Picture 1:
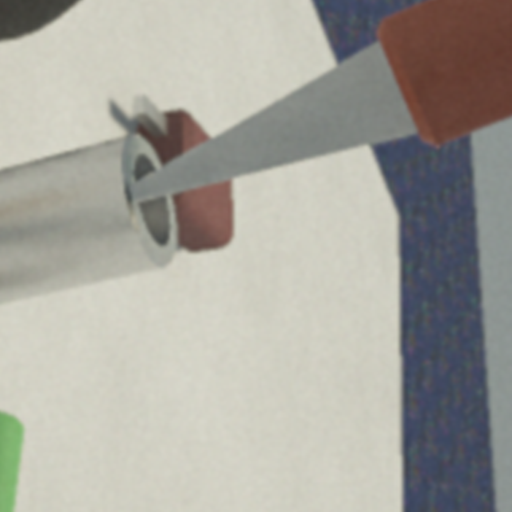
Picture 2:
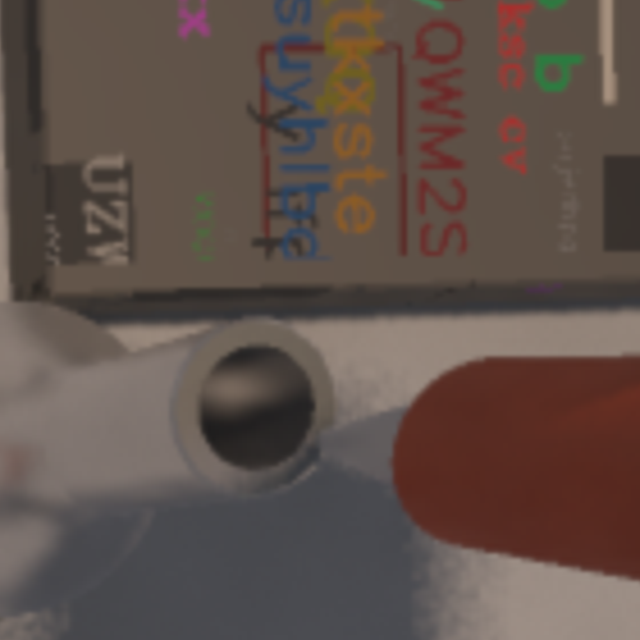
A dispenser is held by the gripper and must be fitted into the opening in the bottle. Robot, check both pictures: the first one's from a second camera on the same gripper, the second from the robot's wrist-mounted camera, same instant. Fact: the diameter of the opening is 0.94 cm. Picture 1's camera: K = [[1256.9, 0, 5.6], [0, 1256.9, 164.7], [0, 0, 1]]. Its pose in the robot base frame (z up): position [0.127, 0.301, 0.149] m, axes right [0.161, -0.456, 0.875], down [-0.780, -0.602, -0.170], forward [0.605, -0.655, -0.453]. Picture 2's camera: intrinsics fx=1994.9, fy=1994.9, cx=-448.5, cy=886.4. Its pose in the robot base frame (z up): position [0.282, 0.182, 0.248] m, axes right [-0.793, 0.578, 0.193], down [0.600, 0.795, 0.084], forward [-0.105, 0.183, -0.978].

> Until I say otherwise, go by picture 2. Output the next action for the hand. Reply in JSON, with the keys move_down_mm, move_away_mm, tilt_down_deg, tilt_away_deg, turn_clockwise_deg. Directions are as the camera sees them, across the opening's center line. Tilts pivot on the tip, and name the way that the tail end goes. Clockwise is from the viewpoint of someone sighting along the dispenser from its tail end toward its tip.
{"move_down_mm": -3.4, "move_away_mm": -5.2, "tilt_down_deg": -5, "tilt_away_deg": 8, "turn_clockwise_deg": 0}

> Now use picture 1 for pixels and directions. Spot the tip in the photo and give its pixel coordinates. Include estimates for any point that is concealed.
(133, 193)

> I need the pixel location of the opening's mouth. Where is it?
(152, 199)

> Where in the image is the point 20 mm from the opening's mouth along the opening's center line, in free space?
(356, 150)

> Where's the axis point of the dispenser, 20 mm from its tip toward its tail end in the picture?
(338, 111)

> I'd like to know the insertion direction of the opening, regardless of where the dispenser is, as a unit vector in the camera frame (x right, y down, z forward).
[-0.89, 0.24, 0.40]

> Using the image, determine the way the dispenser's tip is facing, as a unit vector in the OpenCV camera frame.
[-0.88, 0.37, 0.31]

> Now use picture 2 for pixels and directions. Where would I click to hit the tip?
(327, 439)

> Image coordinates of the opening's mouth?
(256, 407)

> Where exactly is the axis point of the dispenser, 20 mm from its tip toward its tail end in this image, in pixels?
(441, 449)

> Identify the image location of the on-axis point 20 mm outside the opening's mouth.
(396, 378)

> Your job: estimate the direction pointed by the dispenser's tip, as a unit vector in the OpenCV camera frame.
[-0.01, -0.25, 0.97]

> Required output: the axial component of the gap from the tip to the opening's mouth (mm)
0

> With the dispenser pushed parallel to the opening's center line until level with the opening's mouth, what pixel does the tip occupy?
(325, 440)

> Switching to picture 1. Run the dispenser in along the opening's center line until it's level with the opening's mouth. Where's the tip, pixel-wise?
(130, 194)
